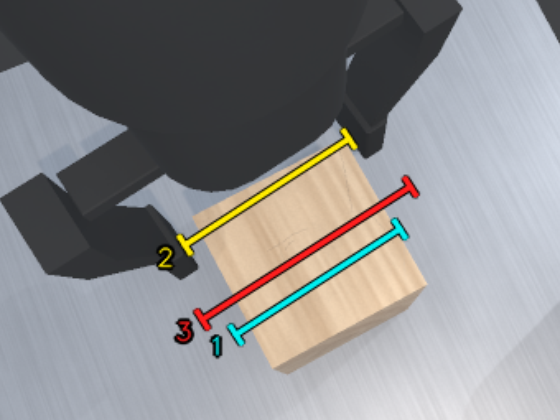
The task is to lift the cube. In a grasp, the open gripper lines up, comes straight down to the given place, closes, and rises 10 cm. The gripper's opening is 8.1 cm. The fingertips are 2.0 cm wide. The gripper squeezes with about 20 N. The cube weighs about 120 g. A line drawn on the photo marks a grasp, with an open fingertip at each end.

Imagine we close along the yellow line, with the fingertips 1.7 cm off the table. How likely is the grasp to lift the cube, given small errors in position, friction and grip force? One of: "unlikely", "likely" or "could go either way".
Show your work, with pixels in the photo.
Open fingertips: [185, 245] and [349, 138]
Way in: clear.
The fingers overlap it by 4.2 cm from their tips.
They only catch its edge, so the first finger pushes it aside.
Answer: unlikely
